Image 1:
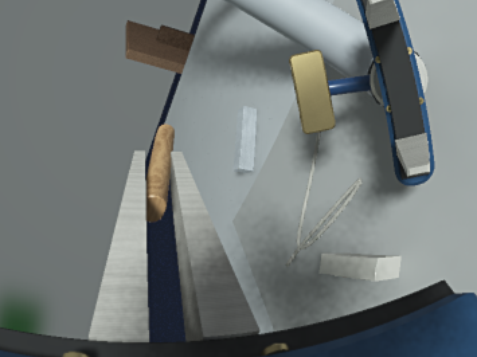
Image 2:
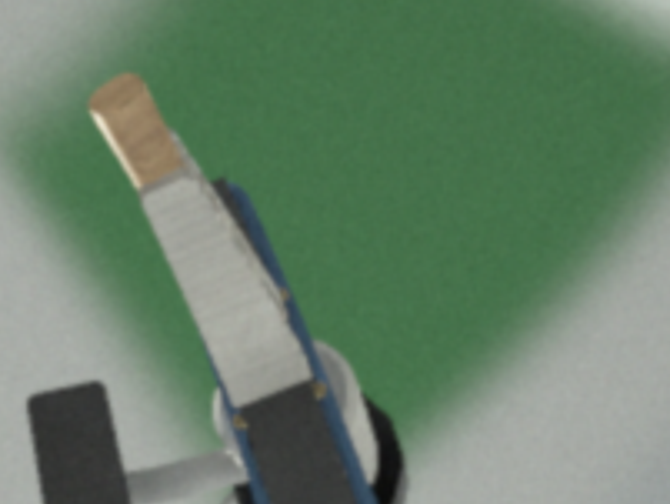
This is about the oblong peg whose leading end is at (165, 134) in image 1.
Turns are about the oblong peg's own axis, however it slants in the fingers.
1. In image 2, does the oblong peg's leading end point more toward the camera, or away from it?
toward
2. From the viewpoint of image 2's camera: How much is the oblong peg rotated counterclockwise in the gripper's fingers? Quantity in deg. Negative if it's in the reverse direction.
15.3
